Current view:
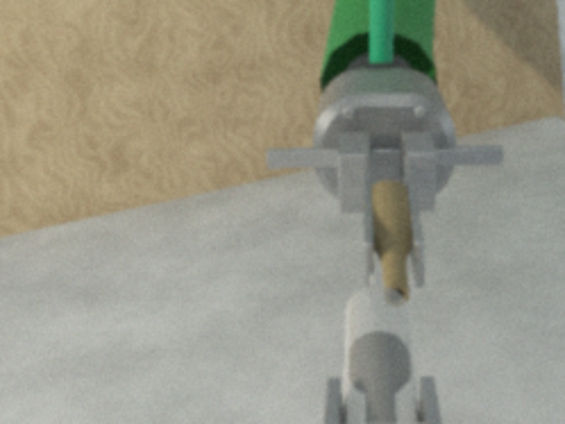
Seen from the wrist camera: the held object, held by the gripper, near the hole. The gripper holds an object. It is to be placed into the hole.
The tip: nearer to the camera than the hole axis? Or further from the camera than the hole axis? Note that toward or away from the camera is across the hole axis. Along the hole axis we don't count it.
nearer
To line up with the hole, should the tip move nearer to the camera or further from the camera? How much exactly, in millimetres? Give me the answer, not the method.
7.7 mm further
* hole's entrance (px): [396, 295]
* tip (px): [376, 277]
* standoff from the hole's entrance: 1.1 mm
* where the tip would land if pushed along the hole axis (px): [376, 275]
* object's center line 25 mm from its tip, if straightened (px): [377, 322]
